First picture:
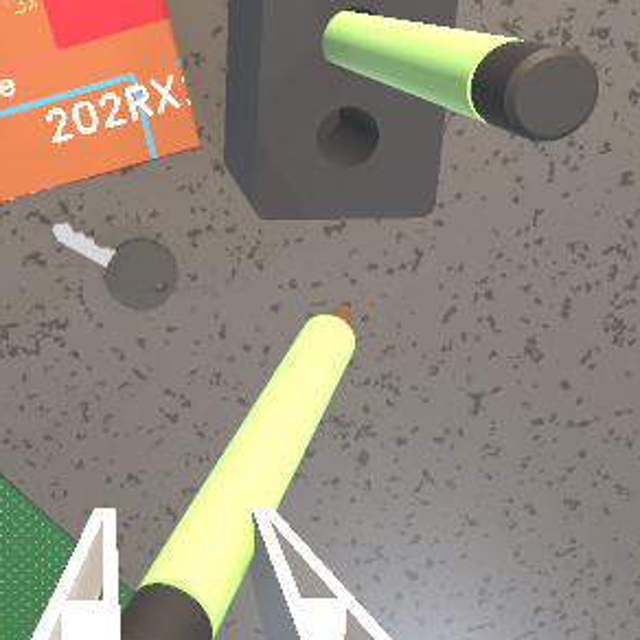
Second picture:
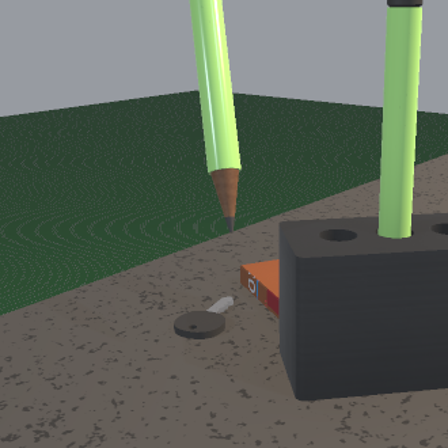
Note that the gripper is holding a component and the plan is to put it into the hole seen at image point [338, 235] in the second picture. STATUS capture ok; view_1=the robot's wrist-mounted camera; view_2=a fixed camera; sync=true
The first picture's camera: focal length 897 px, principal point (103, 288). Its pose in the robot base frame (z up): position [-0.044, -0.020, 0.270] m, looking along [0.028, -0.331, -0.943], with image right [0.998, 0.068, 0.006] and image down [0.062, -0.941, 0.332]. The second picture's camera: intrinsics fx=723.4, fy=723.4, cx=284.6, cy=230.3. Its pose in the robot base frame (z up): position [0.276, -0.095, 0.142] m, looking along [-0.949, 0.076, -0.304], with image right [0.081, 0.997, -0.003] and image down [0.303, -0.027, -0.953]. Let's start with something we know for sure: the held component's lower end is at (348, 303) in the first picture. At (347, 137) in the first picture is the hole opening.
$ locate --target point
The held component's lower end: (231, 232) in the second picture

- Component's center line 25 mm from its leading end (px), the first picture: (325, 344)
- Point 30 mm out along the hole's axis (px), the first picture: (385, 163)
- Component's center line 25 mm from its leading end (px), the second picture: (224, 166)
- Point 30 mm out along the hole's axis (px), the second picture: (339, 157)
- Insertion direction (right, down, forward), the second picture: [0.00, 0.95, 0.30]
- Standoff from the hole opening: 4 mm
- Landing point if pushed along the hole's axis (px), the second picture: (231, 242)
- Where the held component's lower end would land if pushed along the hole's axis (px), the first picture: (344, 298)

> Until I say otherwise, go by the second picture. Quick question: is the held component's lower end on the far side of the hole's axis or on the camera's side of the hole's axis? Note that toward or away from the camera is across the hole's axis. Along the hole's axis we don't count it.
Camera's side

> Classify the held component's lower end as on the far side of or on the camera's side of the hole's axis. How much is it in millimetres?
Camera's side, 9 mm

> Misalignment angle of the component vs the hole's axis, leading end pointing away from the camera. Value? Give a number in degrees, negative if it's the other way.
-25

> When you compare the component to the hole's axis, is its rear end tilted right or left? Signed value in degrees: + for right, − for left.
-7

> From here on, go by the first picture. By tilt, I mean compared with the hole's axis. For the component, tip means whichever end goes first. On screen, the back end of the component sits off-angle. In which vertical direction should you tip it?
Up

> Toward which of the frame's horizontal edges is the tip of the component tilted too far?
Toward the top edge

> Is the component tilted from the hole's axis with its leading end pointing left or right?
Right

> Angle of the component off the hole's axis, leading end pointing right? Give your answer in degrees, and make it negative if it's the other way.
26
